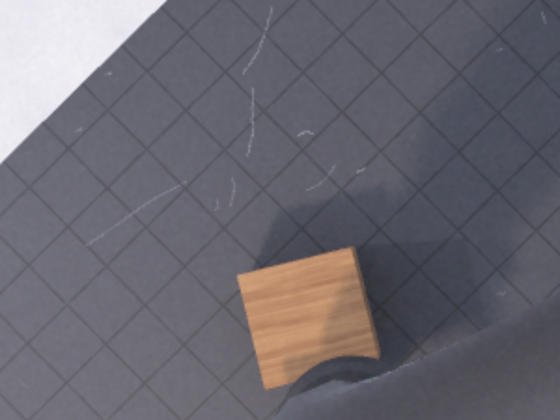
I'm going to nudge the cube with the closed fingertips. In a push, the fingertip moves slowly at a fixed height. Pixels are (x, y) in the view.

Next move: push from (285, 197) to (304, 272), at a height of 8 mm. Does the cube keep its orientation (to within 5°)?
Yes
